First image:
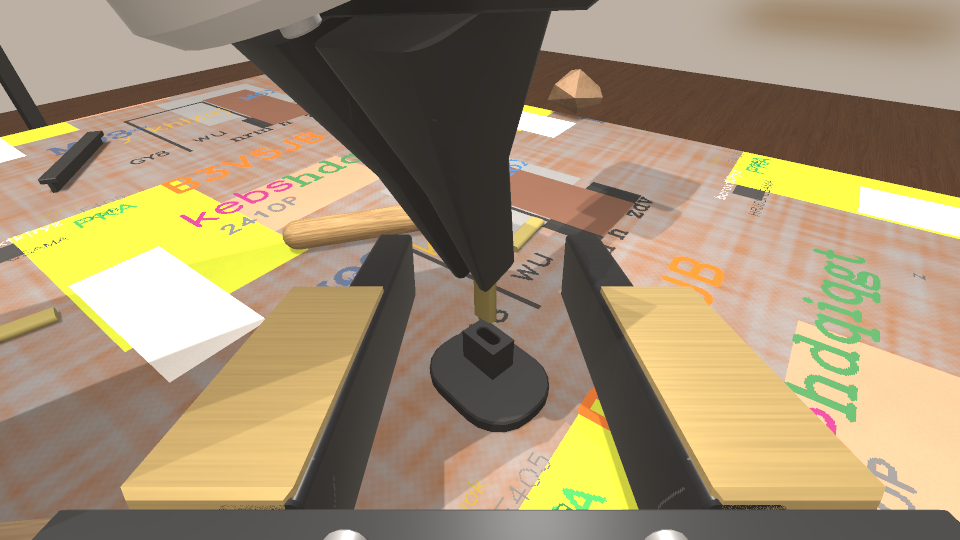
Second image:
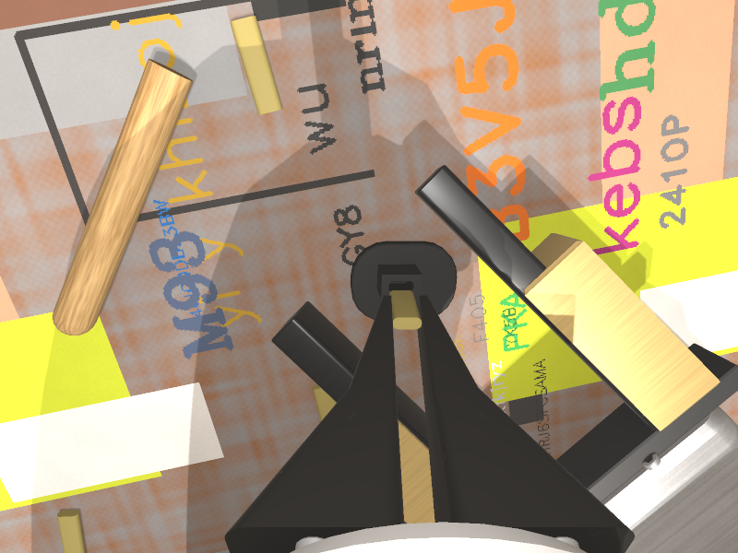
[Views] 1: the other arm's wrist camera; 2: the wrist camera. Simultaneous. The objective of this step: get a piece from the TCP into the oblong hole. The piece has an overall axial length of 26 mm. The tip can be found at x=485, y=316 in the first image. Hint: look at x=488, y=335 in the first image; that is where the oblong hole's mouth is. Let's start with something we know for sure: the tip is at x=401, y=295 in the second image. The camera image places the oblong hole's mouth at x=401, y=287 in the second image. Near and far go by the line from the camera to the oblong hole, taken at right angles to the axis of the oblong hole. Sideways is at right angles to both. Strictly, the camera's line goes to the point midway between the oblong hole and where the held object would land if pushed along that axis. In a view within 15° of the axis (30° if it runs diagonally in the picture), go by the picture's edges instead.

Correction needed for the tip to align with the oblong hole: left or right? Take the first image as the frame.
right

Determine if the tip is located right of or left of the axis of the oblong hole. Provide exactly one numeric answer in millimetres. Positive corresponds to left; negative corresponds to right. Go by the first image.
+0.9

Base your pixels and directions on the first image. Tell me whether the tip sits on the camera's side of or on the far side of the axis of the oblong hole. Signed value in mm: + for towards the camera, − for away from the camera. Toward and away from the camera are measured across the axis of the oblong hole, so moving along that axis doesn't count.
-0.8

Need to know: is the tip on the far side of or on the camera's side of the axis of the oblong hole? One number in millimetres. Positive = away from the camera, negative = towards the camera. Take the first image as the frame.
+0.8

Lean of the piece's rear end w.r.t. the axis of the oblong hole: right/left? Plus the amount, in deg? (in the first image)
left, 1°

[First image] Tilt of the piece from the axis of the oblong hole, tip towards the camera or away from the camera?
towards

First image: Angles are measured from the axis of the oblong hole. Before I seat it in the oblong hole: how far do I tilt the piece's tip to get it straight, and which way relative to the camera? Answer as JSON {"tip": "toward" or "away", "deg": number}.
{"tip": "away", "deg": 8}
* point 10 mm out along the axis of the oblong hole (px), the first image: x=488, y=309
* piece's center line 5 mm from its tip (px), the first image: x=485, y=301
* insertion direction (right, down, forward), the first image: [0.00, 0.79, 0.61]
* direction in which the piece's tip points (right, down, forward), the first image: [0.01, 0.87, 0.49]
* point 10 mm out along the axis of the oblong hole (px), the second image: x=407, y=298
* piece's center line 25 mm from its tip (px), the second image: x=406, y=322
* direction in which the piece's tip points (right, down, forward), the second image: [0.00, -0.23, 0.97]
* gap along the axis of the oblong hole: 6.8 mm
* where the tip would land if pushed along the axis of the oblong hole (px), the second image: x=397, y=287
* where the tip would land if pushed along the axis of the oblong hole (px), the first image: x=485, y=333
